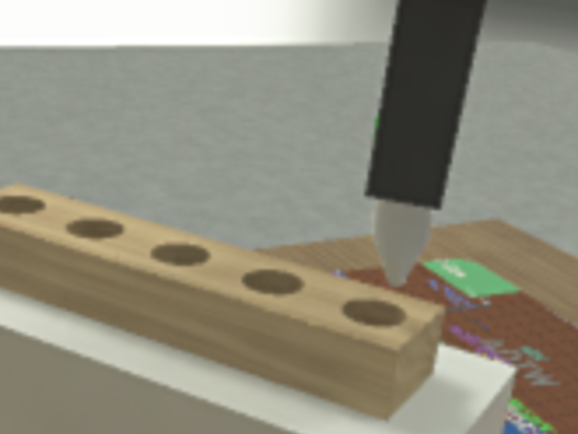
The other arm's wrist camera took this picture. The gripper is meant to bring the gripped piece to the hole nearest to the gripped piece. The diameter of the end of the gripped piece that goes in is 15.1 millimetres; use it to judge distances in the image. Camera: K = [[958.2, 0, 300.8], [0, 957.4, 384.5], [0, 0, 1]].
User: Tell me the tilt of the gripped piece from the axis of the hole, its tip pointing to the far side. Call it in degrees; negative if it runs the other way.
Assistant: -1
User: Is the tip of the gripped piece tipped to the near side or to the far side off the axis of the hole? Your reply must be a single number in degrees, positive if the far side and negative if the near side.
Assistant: -1
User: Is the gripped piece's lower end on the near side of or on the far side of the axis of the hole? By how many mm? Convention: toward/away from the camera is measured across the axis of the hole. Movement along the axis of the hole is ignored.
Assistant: Unclear from this view: somewhere between 5.0 mm to the near side and 5.0 mm to the far side. A closer look or another angle would help.
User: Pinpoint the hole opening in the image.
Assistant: (374, 312)
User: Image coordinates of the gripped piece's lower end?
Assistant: (395, 283)
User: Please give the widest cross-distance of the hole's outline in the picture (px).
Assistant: 66 px
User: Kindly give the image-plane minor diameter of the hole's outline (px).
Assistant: 27 px
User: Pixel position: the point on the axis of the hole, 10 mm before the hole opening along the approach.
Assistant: (379, 278)
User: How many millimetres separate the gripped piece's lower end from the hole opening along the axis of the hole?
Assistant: 10.0 mm
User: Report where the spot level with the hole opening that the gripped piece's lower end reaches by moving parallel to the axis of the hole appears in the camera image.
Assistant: (390, 317)
